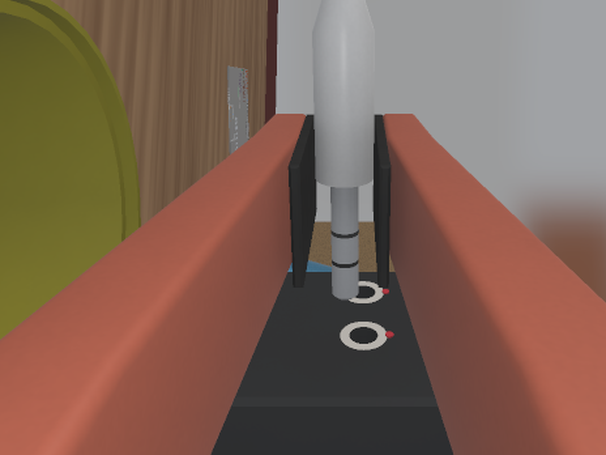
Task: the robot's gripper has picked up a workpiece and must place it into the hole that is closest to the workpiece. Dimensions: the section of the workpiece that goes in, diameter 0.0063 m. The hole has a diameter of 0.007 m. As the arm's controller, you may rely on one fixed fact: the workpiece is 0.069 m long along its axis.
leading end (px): (345, 295)
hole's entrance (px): (363, 335)
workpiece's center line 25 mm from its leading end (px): (344, 198)
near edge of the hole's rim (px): (363, 344)
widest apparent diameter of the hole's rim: 28 px
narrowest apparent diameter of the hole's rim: 17 px
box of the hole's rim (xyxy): [349, 326, 377, 344]
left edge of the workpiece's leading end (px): (336, 295)
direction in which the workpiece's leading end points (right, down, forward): [0.00, 0.95, 0.31]
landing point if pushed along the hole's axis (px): (345, 333)
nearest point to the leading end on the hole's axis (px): (363, 297)
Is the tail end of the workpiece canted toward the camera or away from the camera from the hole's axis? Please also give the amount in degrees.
0.0°
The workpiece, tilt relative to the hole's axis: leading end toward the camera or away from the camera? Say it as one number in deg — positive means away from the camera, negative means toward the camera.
0.0
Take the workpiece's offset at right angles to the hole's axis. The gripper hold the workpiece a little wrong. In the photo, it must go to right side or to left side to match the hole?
Right side
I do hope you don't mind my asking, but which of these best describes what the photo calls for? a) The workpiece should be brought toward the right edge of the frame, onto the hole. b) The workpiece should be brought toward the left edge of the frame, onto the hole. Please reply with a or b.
a
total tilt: 0.0°
